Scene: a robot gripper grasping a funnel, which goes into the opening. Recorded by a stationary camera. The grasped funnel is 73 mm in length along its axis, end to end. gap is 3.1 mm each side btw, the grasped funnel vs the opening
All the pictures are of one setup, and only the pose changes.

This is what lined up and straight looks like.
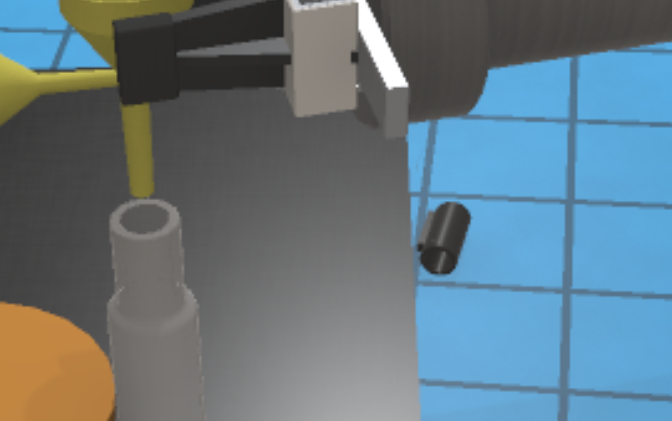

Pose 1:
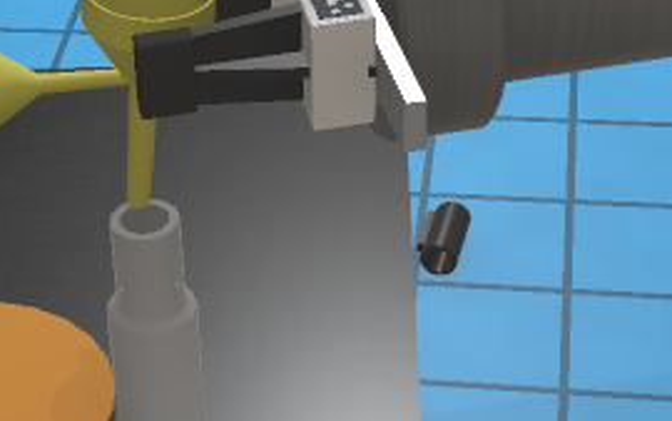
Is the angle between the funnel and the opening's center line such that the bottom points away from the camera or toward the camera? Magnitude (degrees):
Away, 2 deg
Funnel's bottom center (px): (138, 200)

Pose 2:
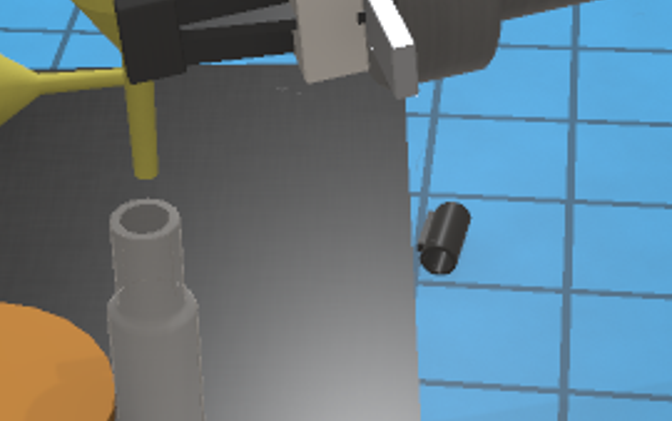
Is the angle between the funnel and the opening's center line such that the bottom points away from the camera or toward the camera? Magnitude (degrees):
0 deg
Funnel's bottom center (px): (146, 172)

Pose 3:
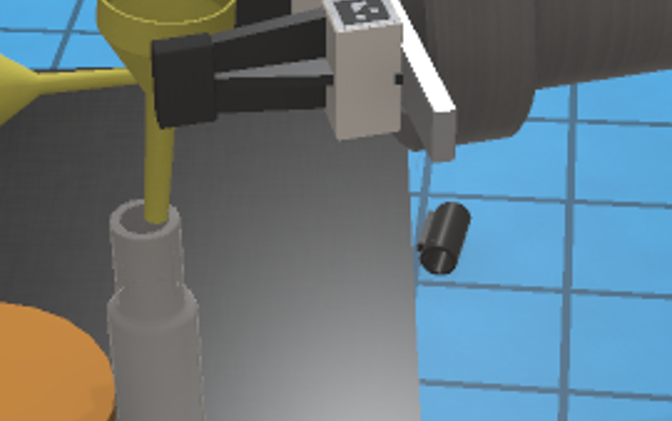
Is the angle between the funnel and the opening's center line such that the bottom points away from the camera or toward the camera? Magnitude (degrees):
0 deg
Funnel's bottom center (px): (155, 216)

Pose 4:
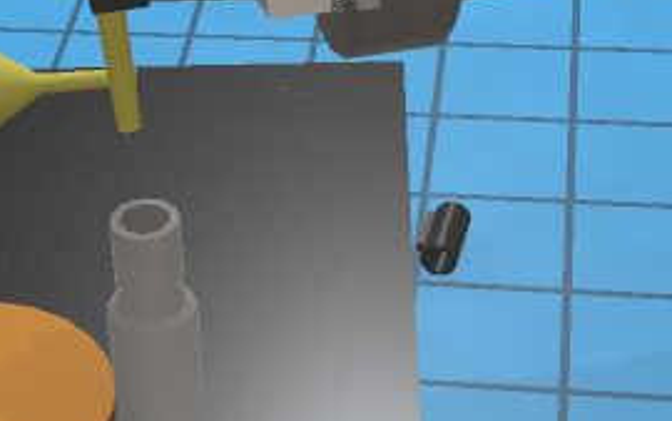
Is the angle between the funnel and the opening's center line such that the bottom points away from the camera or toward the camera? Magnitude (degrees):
Toward, 5 deg
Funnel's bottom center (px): (129, 126)

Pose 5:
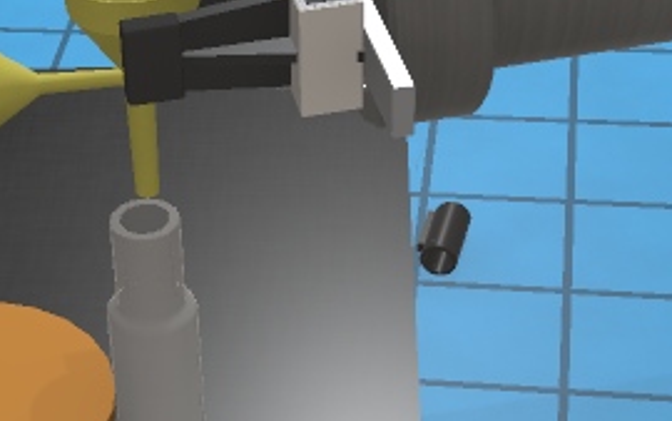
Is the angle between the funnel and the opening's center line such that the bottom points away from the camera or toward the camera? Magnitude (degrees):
0 deg
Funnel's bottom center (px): (147, 190)

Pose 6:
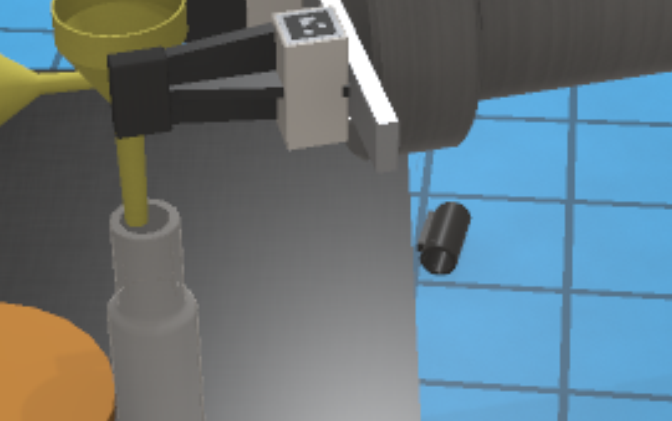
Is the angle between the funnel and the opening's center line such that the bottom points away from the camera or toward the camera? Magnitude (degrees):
0 deg
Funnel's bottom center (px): (136, 220)

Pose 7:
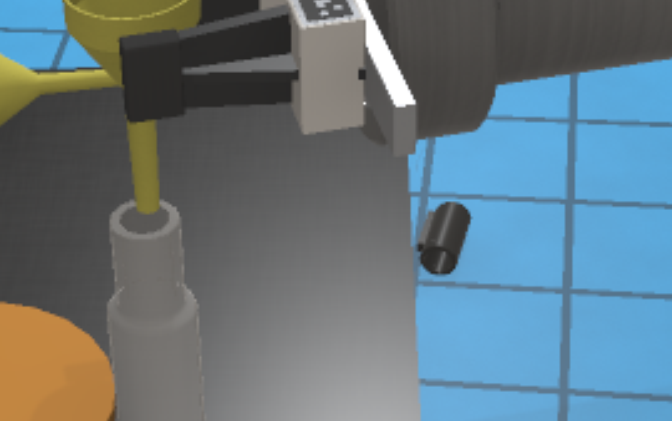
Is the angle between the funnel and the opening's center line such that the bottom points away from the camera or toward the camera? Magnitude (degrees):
0 deg
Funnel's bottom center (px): (148, 206)
